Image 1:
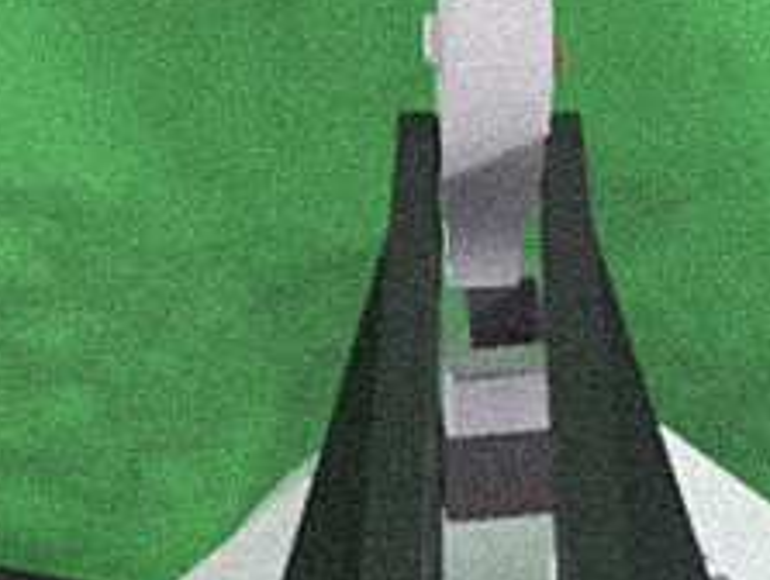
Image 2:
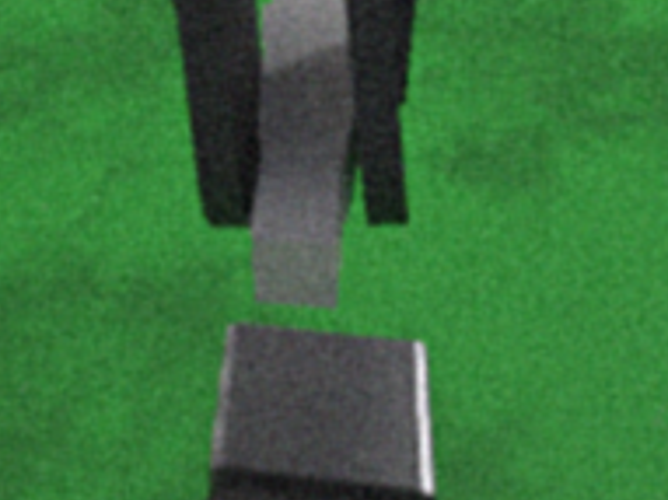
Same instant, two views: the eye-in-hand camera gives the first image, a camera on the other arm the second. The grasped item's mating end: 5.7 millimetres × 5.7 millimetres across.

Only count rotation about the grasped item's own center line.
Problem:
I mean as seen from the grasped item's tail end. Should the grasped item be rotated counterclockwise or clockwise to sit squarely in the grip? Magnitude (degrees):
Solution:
clockwise, 4.2 degrees
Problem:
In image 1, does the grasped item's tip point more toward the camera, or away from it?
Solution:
away
